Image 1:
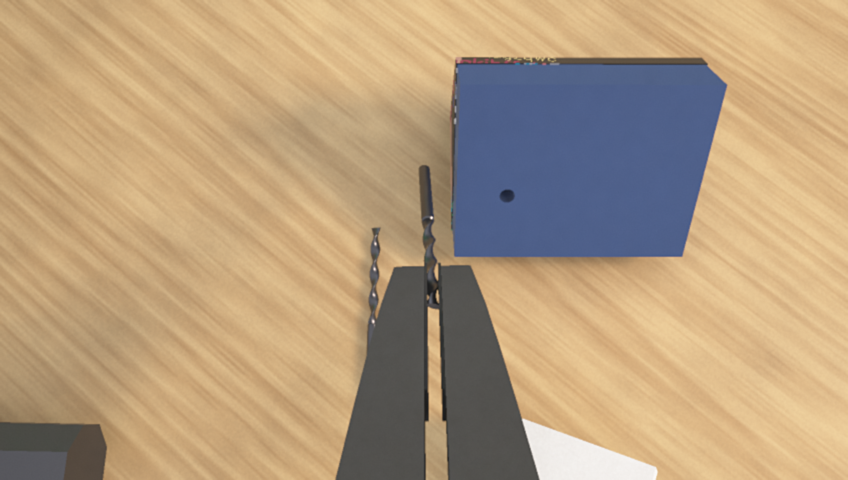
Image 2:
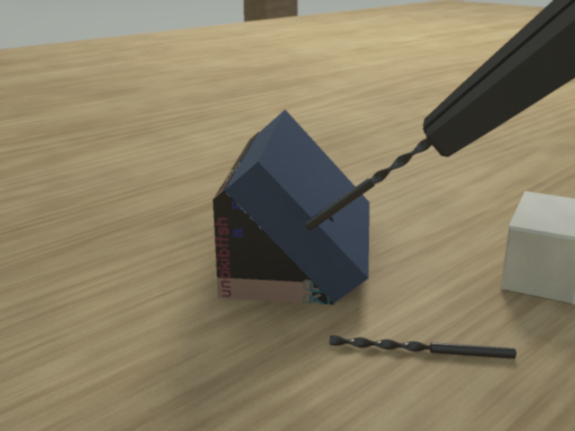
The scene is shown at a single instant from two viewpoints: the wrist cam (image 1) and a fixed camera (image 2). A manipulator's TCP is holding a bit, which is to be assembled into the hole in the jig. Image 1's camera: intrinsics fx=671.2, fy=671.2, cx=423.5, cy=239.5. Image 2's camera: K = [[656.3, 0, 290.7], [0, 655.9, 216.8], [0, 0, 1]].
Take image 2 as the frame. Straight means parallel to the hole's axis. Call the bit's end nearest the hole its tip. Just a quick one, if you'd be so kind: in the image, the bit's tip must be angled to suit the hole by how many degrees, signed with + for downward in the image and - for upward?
+3°
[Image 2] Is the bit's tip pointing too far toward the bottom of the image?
No
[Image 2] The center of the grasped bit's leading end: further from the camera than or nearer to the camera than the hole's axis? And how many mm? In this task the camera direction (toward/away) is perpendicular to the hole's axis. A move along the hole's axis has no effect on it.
25.5 mm nearer
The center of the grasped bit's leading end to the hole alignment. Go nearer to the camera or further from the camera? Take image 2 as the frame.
Further
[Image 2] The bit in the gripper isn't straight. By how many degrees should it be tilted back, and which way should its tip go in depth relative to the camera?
3°, tip away from the camera
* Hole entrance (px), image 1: (507, 196)
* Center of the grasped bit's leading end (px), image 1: (424, 169)
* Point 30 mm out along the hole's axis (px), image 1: (519, 255)
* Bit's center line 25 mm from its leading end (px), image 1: (427, 221)
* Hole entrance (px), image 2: (329, 217)
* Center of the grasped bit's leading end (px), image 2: (307, 226)
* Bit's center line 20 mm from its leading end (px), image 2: (358, 191)
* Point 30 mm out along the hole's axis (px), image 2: (396, 164)
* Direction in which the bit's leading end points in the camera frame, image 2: [-0.78, 0.55, 0.30]
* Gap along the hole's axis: 0.3 mm
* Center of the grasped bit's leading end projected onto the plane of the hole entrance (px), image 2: (306, 227)
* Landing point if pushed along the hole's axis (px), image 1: (424, 168)
